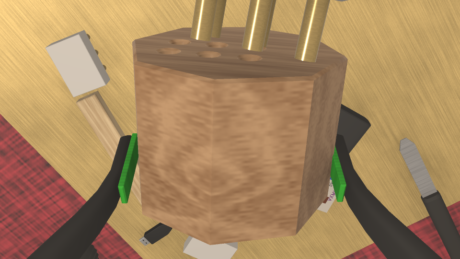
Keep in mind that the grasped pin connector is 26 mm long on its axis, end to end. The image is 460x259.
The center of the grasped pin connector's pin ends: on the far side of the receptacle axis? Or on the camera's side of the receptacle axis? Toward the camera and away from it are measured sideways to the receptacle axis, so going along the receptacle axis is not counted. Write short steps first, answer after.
Leading end at (254, 47), receptacle at (212, 49)
Gap along the axis ≈ 7.9 mm
Pushed straight in, it lands at (252, 79)
Its miss has a component of 28.0 px towards the camera
Scale that way ≈ 1.01 px/mm
Offset = 28.0 / 1.01 = 27.7 mm
Answer: camera's side

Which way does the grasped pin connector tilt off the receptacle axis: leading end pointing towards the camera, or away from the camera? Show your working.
Leading end at (254, 47)
10 mm back along its center line: (263, 4)
If it were straight, that would be at (257, 3)
The difference has a component of 0.9 px away from the camera
At about 0.71 px/mm, that's 0.9 / 0.71 = 1.3 mm
Its rear end leans asin(1.3 / 10) = 7° that way, so its leading end points towards the camera
Answer: towards

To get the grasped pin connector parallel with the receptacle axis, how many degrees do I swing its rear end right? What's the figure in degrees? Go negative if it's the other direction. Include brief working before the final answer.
Leading end at (254, 47)
10 mm back along its center line: (263, 4)
If it were straight, that would be at (257, 3)
The difference has a component of 6.1 px right
At about 4.36 px/mm, that's 6.1 / 4.36 = 1.4 mm
Its rear end leans asin(1.4 / 10) = 8° that way, so its leading end points left
Answer: -8

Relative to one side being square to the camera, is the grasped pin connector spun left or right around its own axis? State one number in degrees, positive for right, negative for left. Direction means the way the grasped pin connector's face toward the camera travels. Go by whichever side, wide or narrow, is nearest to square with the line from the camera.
-5

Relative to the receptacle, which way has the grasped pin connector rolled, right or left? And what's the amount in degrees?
0°

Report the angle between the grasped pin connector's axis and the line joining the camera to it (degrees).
84

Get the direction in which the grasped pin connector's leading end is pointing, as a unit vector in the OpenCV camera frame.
[-0.18, 0.94, 0.28]

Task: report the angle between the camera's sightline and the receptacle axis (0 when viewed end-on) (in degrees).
76

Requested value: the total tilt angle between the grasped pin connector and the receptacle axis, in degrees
11
